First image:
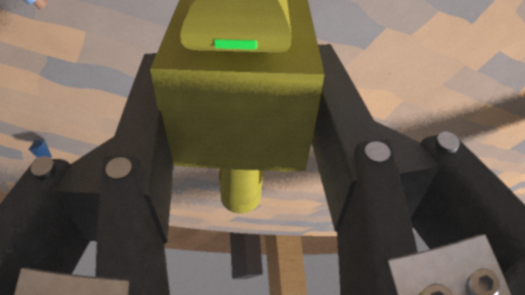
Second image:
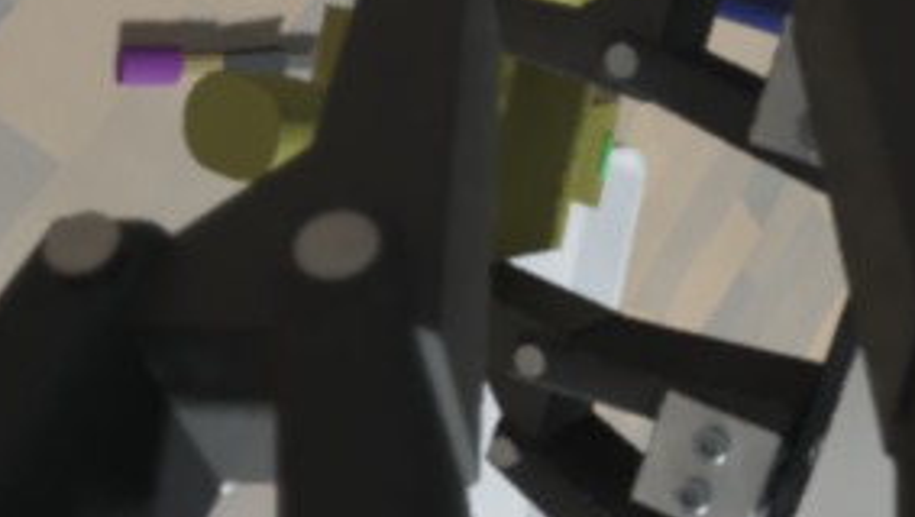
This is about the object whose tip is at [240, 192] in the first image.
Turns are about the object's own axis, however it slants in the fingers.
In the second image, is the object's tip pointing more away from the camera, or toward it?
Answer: toward
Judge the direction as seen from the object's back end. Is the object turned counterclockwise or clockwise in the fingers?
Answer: clockwise
